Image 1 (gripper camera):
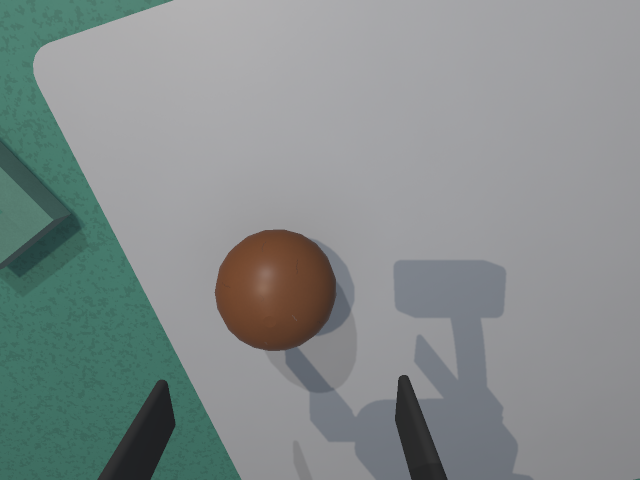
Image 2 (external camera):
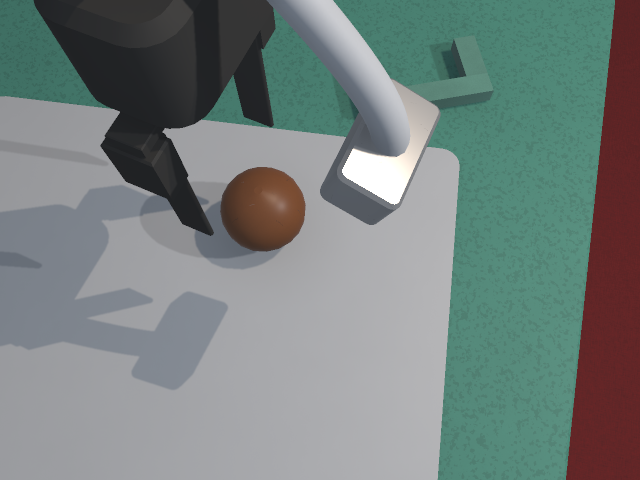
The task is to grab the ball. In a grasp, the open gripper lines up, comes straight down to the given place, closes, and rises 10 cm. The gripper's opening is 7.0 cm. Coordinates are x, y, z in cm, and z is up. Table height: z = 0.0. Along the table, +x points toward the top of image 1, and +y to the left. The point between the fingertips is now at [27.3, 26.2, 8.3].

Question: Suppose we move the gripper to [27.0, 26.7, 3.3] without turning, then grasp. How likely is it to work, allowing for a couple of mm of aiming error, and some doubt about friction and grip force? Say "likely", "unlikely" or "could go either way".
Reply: likely

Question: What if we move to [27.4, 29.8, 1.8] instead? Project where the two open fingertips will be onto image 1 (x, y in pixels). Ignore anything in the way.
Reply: [151, 297] and [292, 295]

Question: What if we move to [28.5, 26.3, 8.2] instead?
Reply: [164, 368] and [393, 364]

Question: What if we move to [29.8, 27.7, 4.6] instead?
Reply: [163, 276] and [341, 273]

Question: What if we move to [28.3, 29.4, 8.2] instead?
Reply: [62, 374] and [291, 370]

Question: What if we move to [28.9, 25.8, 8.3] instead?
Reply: [177, 358] and [412, 354]

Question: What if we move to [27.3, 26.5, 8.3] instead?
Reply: [161, 402] and [384, 398]
